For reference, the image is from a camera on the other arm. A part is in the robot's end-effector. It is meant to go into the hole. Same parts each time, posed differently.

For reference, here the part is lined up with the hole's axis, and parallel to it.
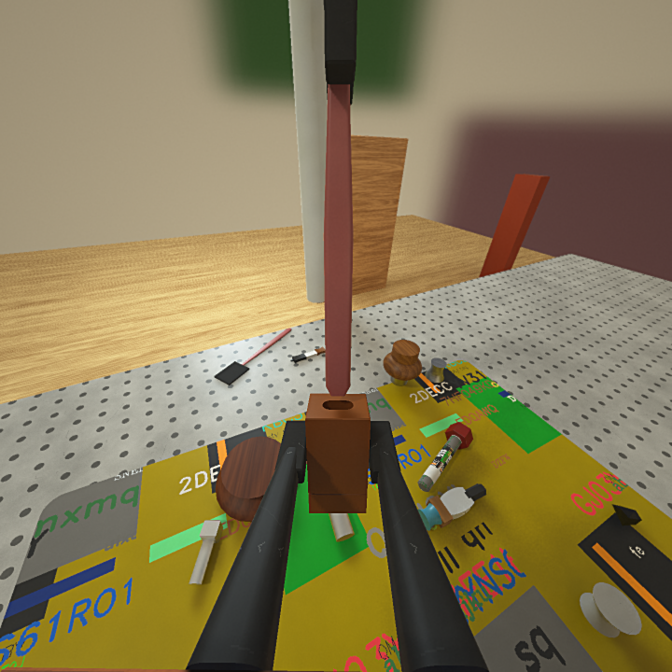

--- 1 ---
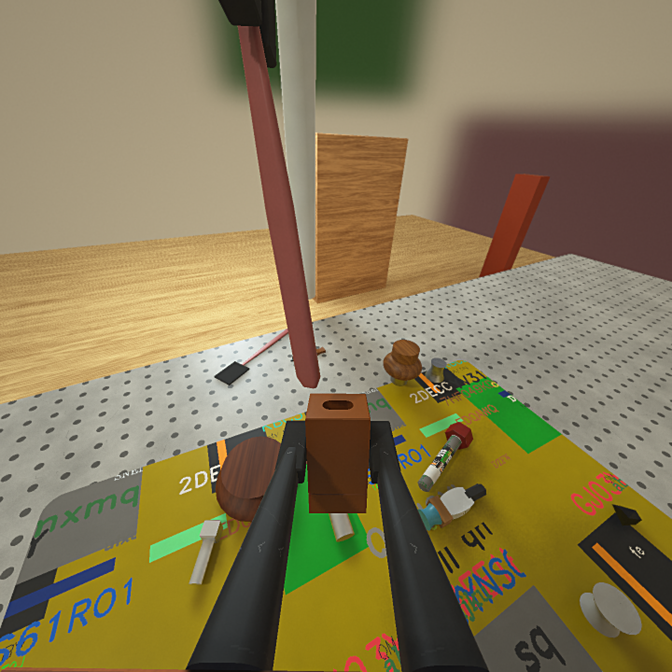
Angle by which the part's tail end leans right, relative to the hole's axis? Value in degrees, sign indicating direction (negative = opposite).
-7
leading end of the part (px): (310, 386)
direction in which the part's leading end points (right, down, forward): [0.12, 0.94, 0.32]

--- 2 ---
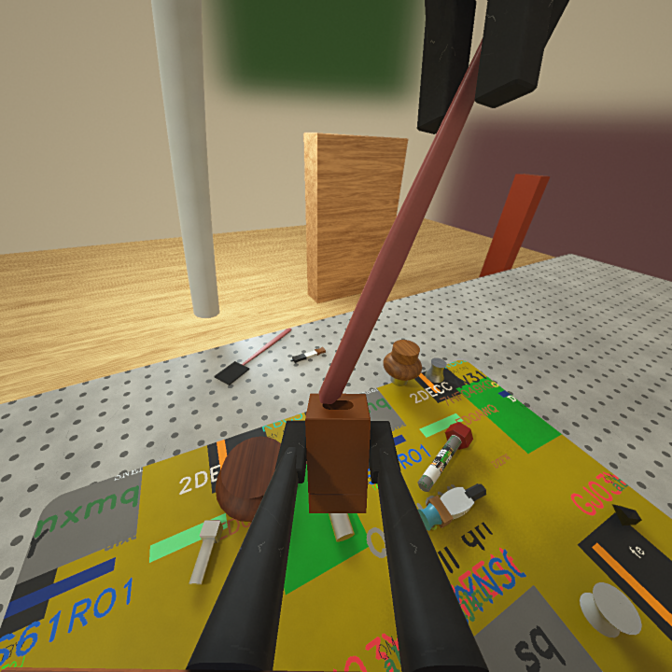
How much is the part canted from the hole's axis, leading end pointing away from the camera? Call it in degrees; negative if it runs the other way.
7
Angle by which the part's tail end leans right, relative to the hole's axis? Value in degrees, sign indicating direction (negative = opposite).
21
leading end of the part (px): (326, 401)
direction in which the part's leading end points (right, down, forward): [-0.36, 0.85, 0.40]

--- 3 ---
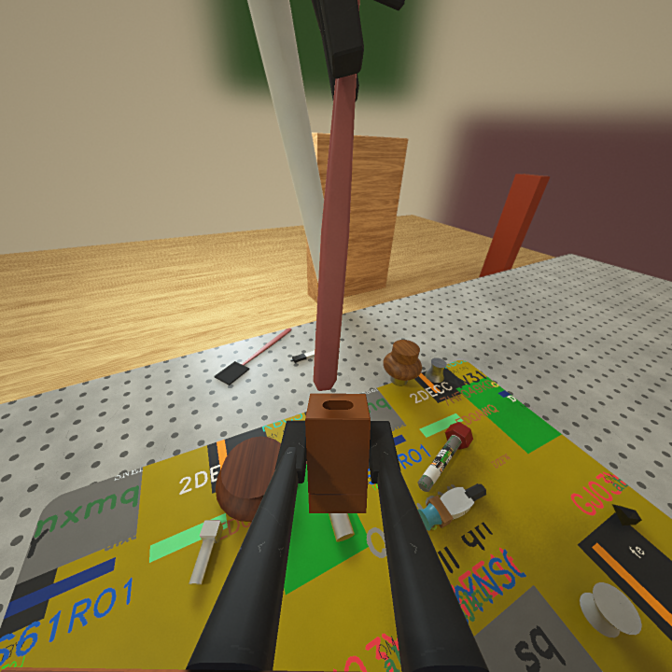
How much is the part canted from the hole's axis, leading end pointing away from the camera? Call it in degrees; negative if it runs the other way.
1
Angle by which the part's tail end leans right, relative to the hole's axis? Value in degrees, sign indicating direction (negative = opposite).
4
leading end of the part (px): (324, 389)
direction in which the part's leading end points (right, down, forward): [-0.07, 0.94, 0.33]

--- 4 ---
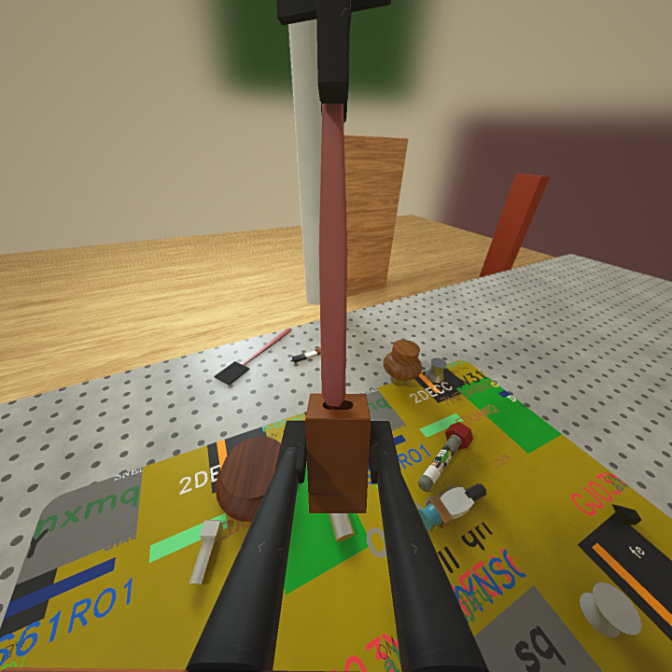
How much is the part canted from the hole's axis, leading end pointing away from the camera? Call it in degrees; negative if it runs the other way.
0
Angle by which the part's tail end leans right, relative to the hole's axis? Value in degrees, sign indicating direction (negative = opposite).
0
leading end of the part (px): (333, 404)
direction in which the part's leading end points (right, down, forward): [0.00, 0.95, 0.32]

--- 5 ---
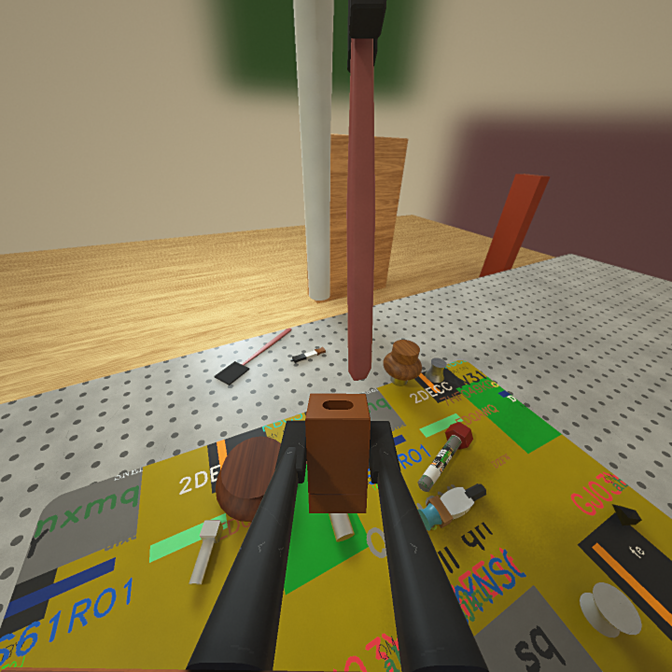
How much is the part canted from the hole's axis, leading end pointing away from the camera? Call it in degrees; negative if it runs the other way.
3
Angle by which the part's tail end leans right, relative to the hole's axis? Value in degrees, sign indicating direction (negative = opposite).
-1
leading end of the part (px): (359, 378)
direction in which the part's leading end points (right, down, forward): [0.03, 0.93, 0.37]

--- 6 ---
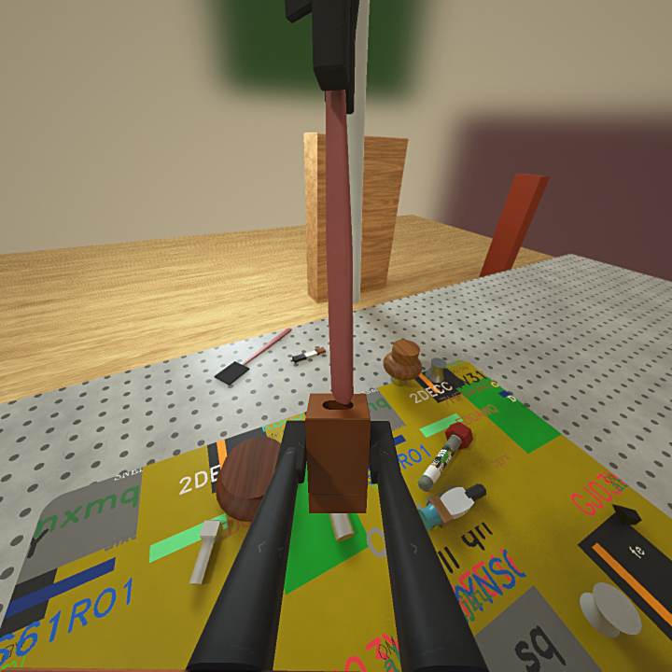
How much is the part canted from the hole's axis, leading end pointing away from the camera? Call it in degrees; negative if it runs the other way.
2
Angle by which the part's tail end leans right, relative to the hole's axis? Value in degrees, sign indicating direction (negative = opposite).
-2
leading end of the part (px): (342, 401)
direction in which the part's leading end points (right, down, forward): [0.03, 0.94, 0.35]

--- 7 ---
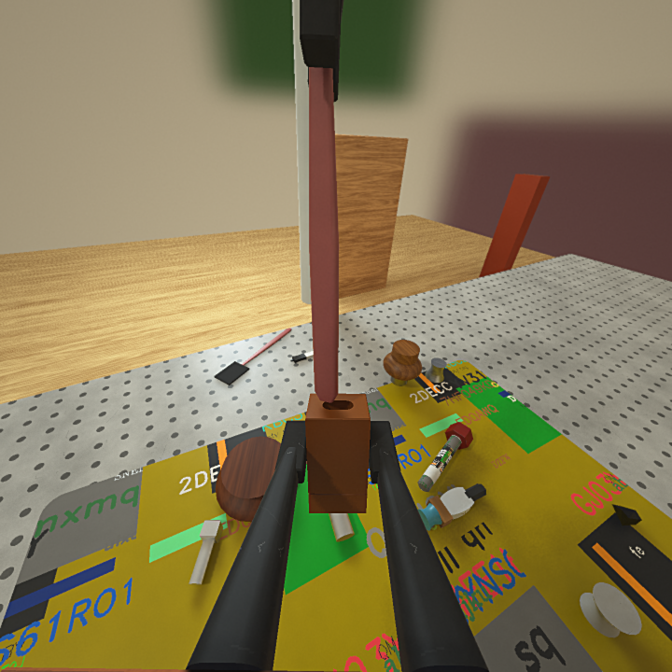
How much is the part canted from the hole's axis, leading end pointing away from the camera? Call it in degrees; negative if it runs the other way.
6
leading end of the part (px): (326, 400)
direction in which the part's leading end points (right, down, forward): [0.00, 0.91, 0.42]
